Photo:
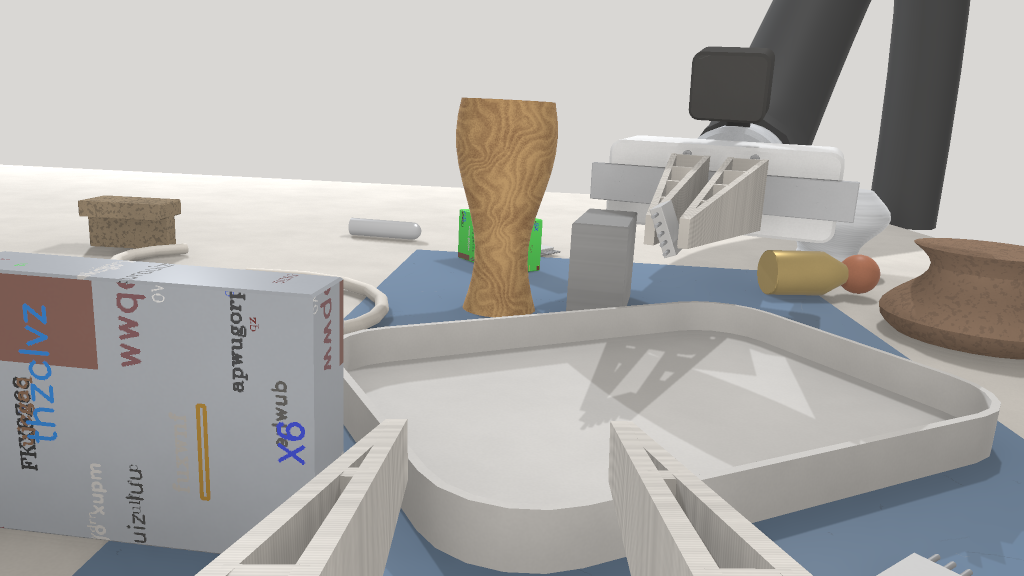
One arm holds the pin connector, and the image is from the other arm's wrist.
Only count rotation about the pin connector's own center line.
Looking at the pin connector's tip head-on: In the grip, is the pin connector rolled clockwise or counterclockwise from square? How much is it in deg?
Counterclockwise, 22°
